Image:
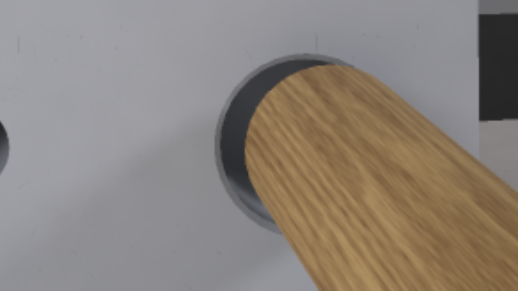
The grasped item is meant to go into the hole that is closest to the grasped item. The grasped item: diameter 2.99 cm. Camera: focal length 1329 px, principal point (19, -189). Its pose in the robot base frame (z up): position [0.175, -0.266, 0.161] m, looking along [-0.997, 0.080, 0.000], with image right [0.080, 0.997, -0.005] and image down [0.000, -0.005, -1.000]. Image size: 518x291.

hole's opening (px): (306, 146)
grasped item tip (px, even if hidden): (326, 145)
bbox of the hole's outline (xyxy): [221, 61, 391, 231]
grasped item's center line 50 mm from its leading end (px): (423, 253)
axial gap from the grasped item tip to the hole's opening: 7.2 mm
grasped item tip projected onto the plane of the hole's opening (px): (317, 135)
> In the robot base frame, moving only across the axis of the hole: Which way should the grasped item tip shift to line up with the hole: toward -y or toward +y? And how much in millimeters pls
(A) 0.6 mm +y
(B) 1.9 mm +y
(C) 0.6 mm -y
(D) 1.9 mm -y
D
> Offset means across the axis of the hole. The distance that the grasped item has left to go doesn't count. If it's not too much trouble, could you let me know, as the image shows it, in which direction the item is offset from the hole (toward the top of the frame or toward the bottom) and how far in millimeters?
Toward the top of the frame, 1.9 mm
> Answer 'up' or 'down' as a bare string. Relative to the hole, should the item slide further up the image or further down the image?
down
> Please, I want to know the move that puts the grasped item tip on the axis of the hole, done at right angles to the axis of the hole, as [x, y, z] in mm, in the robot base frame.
[-0.2, -1.9, -1.9]
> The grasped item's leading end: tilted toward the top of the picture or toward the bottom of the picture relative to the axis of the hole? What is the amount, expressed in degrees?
up, 3 degrees
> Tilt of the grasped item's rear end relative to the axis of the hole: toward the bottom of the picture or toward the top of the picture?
down
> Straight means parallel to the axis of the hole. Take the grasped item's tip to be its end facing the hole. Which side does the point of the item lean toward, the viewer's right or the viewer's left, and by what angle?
The viewer's left, 2°
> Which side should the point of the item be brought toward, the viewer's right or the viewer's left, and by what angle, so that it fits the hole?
The viewer's right, 2°
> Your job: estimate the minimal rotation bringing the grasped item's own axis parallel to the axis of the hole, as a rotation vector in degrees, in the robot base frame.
[0, -3, -2]
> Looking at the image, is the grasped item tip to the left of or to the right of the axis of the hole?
right
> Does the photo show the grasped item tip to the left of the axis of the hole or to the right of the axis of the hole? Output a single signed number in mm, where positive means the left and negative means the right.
-1.9
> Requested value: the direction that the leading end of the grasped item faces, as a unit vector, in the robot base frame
[-1.00, 0.04, 0.05]
